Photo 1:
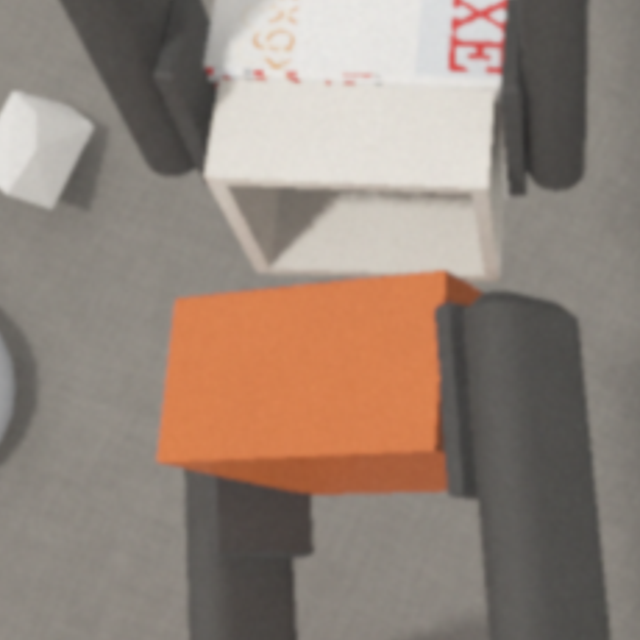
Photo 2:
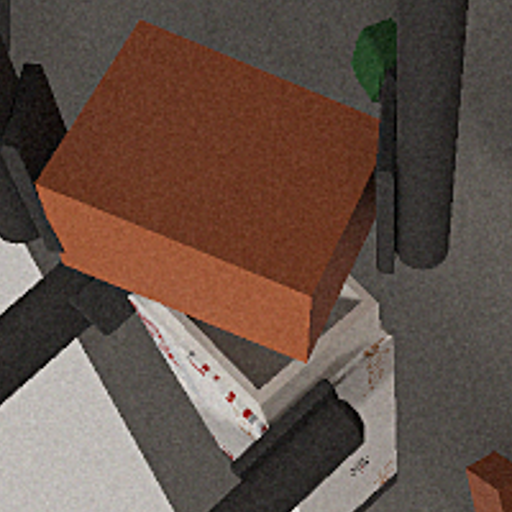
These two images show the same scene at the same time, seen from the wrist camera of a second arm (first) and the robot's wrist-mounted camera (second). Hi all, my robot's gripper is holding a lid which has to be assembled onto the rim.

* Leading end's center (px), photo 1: (377, 318)
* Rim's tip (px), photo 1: (364, 233)
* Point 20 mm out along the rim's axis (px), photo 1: (349, 380)
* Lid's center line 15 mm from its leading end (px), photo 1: (368, 437)
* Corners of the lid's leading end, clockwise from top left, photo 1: (175, 297), (446, 268), (562, 336), (325, 355)
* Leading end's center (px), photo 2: (228, 235)
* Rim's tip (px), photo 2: (249, 281)
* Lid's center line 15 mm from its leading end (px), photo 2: (224, 174)
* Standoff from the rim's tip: 11.5 mm
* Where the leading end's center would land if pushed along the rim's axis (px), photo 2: (239, 268)
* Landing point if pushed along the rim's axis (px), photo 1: (385, 235)
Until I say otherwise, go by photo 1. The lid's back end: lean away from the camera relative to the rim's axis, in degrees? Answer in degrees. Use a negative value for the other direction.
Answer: 8.4
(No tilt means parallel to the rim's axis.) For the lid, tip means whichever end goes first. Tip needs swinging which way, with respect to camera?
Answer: Away from the camera.
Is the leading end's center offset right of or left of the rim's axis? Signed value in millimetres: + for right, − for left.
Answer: 2.7
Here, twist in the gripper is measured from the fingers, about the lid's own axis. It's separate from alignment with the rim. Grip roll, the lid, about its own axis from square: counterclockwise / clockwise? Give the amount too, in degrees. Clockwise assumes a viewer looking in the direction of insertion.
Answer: Clockwise, 18.0 degrees
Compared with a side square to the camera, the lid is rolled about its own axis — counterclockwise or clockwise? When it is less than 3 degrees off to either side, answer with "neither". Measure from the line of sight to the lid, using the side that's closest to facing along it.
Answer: Counterclockwise
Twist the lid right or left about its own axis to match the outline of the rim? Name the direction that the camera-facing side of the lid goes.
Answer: Right
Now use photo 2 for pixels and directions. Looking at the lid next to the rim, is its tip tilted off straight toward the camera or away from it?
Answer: Its tip is tilted off toward the camera.
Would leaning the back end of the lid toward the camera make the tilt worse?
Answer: No
